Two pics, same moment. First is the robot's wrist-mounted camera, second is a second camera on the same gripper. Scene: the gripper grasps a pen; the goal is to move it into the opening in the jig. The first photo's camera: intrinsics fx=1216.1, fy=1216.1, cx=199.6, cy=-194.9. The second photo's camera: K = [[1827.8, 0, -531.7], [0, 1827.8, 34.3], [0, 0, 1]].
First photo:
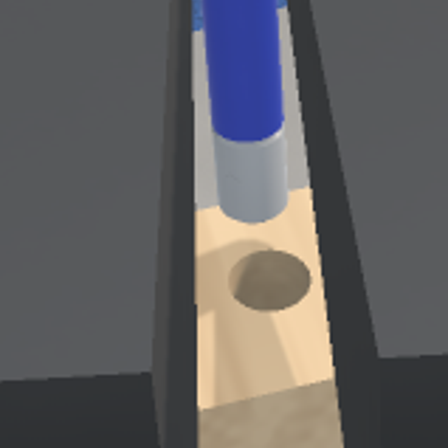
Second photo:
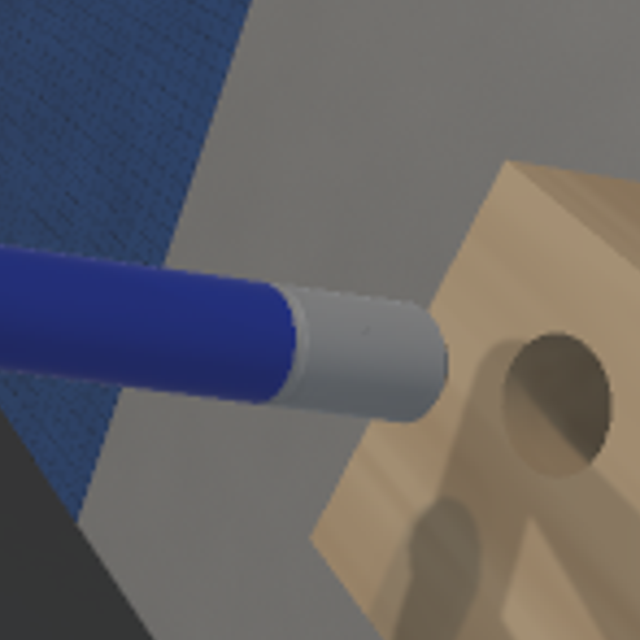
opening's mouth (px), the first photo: x=269, y=279
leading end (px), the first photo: x=253, y=204
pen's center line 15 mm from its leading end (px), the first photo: x=246, y=105
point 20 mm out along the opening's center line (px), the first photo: x=261, y=149
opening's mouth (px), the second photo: x=554, y=404
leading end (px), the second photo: x=415, y=364
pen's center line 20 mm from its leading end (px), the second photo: x=169, y=330
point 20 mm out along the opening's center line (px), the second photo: x=308, y=369
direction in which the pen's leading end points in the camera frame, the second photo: [0.97, 0.15, 0.17]
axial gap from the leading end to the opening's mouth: 8.8 mm
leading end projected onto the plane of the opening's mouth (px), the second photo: x=519, y=379
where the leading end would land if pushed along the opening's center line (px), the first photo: x=257, y=259
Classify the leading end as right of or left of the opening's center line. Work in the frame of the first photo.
left
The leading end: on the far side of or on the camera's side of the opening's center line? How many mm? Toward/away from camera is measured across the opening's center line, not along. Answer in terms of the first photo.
3.6 mm to the far side
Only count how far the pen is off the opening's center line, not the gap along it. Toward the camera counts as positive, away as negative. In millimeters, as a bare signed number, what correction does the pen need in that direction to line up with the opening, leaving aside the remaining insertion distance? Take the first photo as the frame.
3.6
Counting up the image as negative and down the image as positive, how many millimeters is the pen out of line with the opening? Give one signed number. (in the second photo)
-1.5 mm
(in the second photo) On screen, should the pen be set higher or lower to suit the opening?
lower
